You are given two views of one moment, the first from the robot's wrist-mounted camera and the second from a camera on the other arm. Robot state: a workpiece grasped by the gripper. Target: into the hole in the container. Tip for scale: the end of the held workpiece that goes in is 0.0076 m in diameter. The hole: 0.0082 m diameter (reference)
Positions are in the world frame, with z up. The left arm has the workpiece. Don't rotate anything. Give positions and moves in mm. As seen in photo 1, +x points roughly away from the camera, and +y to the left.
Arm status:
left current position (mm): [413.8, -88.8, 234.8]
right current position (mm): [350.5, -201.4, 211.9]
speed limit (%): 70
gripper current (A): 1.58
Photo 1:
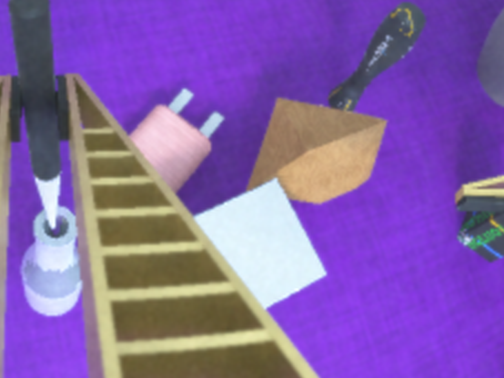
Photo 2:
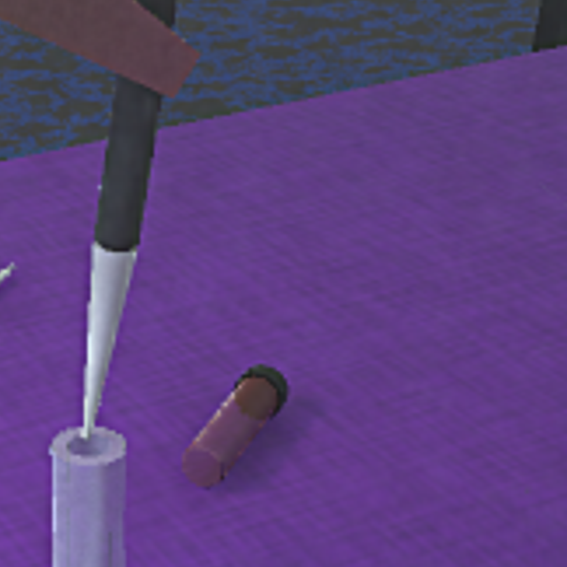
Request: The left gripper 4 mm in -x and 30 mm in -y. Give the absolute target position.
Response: [409.8, -118.8, 234.8]

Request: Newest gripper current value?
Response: 1.58 A

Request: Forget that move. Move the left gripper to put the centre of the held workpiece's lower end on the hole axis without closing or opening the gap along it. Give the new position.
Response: [413.8, -89.8, 234.8]
